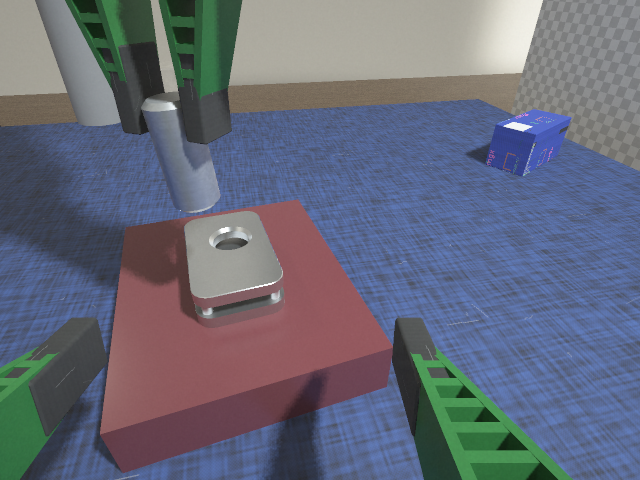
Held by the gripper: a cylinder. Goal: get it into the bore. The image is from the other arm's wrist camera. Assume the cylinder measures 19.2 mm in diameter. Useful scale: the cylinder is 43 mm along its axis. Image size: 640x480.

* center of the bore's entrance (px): (230, 237)
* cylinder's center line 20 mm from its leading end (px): (185, 158)
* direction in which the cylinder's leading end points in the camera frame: [0.06, 0.81, 0.58]
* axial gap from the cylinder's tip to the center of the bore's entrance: 40.3 mm
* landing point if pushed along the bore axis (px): (212, 277)
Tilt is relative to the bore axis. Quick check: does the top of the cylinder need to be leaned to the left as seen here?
No.
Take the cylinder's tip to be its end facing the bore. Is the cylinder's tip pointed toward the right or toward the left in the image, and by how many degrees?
Toward the right, 4°
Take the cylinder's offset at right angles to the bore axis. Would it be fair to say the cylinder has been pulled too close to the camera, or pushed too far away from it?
pulled
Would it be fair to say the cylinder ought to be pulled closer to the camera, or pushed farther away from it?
pushed
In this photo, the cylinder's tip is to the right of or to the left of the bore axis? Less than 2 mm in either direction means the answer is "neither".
left
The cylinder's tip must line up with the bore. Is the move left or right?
right
